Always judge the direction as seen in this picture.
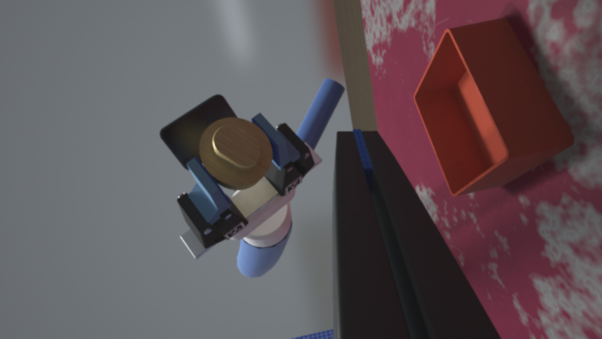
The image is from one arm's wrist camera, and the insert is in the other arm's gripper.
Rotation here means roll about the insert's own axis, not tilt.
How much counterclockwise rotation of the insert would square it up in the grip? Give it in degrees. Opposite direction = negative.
-20
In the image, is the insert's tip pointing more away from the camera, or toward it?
Toward
